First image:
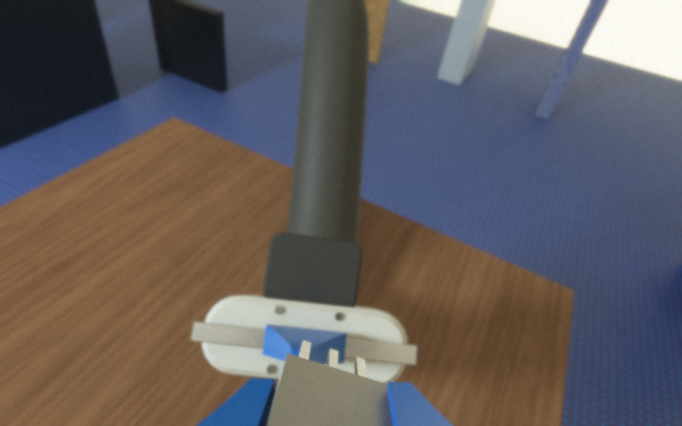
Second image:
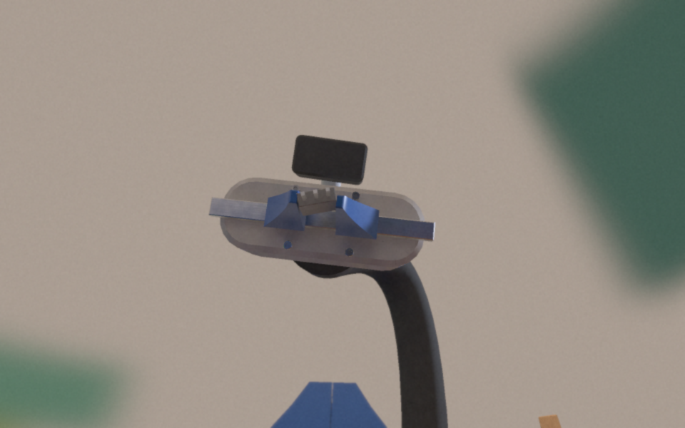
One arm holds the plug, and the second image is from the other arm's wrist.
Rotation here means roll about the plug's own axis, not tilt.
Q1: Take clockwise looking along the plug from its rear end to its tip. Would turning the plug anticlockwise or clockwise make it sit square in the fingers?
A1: Anticlockwise
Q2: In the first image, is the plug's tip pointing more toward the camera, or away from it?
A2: Away
